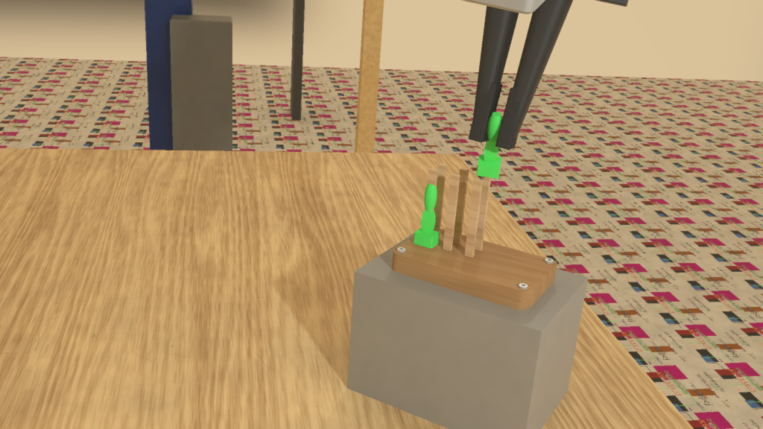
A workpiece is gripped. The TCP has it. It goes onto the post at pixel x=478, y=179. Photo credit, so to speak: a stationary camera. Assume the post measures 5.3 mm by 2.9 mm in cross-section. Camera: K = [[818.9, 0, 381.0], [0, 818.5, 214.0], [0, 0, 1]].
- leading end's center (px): (488, 171)
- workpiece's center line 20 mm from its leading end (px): (492, 145)
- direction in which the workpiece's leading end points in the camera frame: [-0.03, 0.76, 0.65]
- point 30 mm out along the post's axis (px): (483, 133)
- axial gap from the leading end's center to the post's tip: 6.6 mm
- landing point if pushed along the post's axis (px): (486, 182)

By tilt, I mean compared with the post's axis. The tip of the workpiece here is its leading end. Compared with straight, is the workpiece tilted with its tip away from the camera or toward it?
It's tilted with its tip away from the camera.

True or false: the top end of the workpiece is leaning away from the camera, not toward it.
False

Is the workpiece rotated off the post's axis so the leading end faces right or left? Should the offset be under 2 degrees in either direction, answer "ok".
ok

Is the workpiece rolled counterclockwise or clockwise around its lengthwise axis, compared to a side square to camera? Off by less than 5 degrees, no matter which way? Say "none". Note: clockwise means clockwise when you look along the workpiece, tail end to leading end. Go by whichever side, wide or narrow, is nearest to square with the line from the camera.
none

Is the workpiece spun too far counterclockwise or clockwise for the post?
Counterclockwise

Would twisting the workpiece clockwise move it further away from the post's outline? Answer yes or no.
No

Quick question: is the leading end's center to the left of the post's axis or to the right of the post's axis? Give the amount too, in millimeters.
right, 5.5 mm

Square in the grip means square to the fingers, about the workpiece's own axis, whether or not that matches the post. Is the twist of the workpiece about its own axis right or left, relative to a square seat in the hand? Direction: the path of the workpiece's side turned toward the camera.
right
